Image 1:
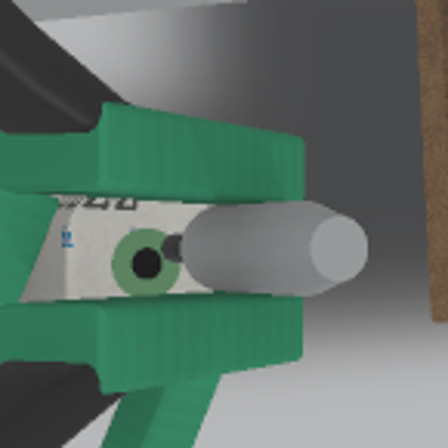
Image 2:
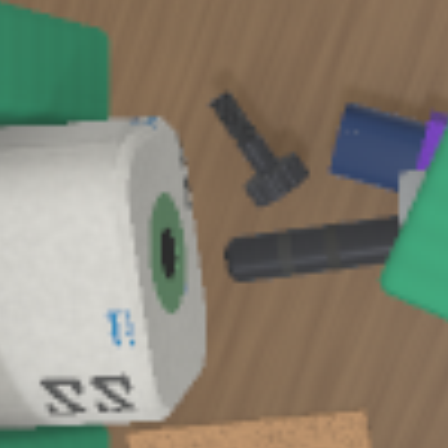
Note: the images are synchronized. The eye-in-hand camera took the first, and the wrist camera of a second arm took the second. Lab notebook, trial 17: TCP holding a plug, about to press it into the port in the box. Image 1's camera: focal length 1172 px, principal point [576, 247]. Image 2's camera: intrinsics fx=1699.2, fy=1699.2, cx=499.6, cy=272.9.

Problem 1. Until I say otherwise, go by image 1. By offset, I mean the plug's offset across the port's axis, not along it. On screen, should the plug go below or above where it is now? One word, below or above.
below
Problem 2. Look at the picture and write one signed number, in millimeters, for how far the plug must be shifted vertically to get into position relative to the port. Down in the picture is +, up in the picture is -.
+2.1 mm
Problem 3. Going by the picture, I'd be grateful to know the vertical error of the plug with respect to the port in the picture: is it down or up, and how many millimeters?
Up, 2.1 mm
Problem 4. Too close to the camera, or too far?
Too far.
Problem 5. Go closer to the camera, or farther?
Closer.
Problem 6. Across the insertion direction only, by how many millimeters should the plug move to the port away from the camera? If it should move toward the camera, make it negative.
-1.4 mm
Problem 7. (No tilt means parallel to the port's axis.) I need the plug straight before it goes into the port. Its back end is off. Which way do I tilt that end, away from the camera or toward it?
Away from the camera.
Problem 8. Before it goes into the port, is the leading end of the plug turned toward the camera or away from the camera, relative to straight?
away
